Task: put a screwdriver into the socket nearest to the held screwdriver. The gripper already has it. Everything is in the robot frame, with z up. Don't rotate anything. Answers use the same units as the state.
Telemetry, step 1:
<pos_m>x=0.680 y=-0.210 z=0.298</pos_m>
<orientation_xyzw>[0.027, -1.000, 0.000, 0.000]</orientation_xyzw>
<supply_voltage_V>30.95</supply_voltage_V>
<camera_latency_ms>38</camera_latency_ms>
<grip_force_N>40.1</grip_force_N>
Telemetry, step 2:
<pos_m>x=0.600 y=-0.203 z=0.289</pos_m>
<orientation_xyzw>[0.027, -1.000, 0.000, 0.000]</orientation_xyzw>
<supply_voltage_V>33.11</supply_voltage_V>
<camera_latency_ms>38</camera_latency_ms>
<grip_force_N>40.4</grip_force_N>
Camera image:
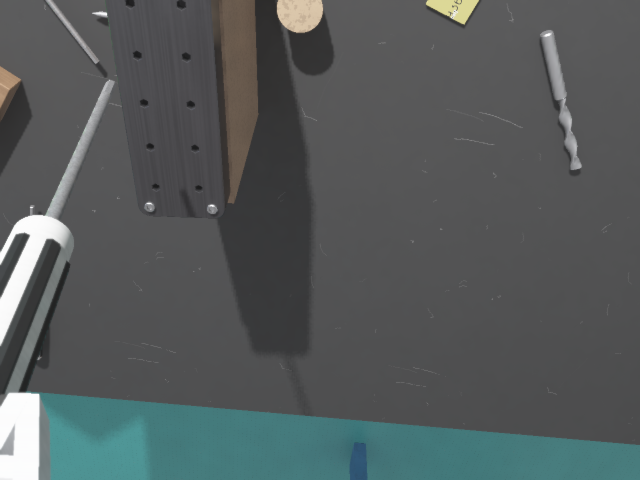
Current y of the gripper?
-0.203

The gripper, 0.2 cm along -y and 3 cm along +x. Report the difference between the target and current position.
x=0.030 y=-0.002 z=0.000
